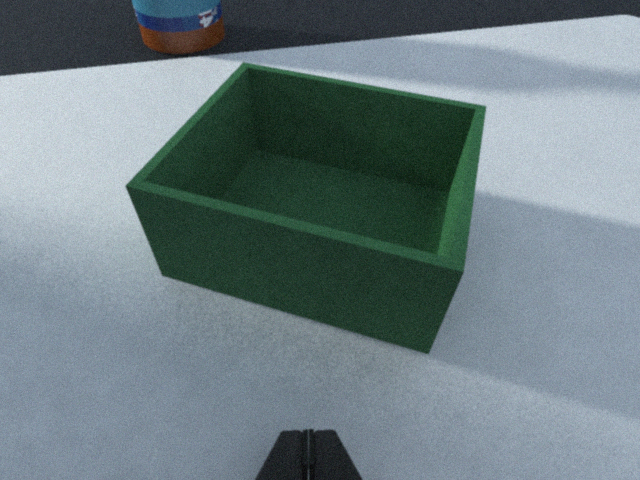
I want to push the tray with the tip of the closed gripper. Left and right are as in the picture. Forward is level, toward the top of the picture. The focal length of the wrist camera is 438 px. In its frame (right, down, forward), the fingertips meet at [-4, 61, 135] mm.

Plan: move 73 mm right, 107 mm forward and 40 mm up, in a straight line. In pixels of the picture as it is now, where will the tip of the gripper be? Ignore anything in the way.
[492, 129]

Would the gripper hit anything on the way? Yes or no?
Yes
